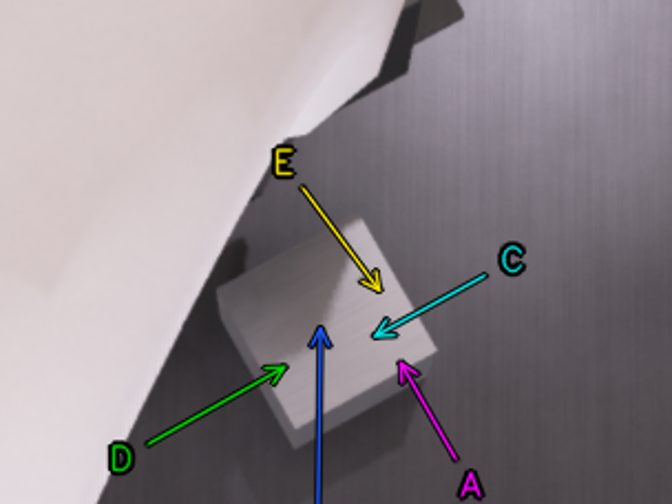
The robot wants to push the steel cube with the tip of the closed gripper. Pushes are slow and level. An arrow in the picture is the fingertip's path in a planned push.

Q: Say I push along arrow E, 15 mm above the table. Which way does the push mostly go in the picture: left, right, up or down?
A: down

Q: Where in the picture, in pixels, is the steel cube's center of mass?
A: [324, 334]

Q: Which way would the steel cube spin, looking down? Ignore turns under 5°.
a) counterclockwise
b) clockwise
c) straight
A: b
